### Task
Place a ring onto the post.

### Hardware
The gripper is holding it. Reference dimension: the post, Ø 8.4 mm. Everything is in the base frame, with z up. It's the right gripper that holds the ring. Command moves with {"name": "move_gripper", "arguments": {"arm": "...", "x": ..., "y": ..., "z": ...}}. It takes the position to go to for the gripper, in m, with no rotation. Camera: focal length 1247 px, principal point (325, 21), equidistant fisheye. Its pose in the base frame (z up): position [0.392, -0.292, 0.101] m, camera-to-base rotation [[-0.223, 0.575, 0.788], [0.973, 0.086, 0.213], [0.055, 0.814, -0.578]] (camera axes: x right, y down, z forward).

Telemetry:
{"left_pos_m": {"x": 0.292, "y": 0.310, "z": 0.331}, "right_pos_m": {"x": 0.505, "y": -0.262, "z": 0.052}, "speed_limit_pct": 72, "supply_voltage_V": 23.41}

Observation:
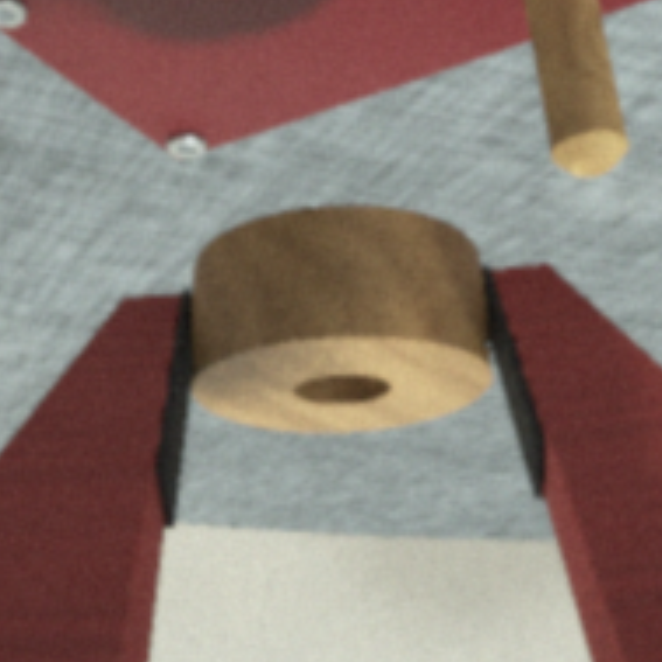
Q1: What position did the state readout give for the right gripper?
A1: {"x": 0.505, "y": -0.262, "z": 0.052}
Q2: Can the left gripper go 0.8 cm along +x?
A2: {"name": "move_gripper", "arguments": {"arm": "left", "x": 0.300, "y": 0.310, "z": 0.331}}
